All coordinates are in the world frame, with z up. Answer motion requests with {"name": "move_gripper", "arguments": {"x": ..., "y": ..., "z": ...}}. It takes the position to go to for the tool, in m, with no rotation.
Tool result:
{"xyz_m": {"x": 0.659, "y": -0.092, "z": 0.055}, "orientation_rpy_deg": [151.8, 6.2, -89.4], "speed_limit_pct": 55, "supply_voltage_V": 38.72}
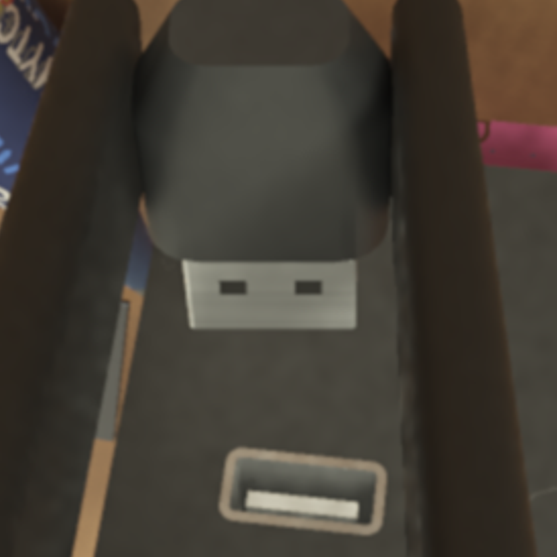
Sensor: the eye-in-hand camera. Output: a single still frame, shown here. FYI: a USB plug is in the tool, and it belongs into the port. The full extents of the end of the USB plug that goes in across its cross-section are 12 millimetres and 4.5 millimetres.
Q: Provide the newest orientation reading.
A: [151.8, 6.2, -89.4]
